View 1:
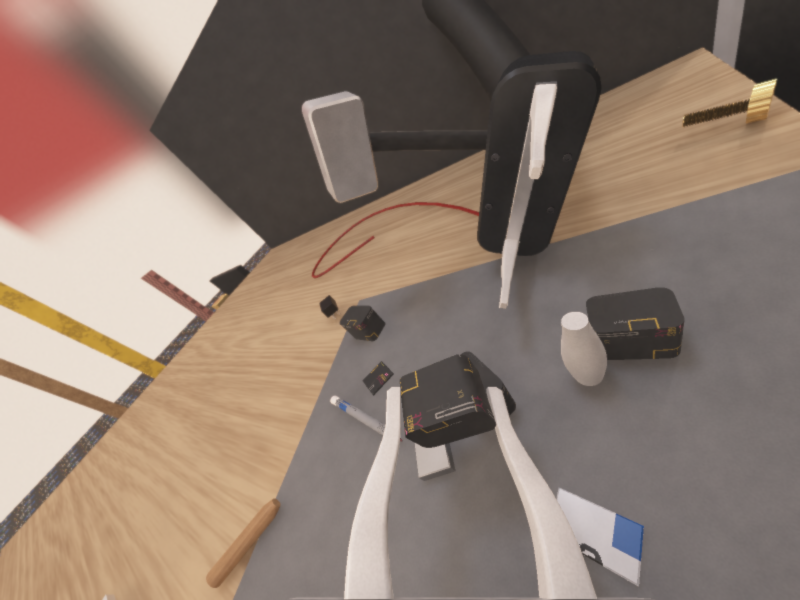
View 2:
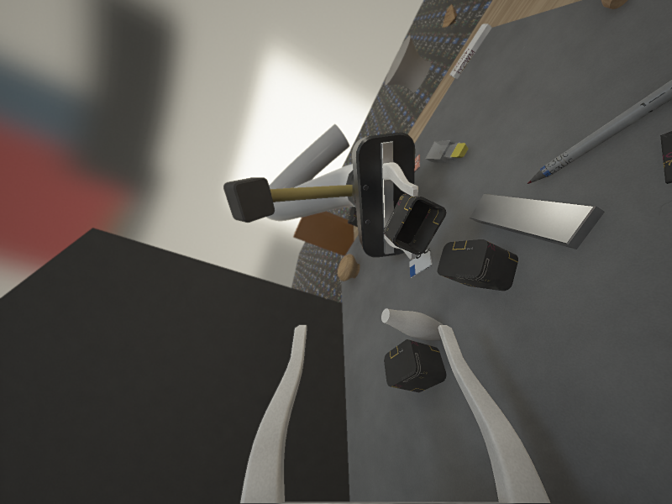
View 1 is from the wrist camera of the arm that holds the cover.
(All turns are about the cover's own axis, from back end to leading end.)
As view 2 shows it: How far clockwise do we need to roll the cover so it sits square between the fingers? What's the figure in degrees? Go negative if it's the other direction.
-31
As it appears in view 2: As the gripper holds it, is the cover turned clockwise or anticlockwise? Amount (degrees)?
clockwise, 31°
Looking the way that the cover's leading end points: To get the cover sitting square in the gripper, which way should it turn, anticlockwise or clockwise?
clockwise
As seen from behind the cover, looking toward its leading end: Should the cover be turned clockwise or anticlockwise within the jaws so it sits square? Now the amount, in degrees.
clockwise, 31°
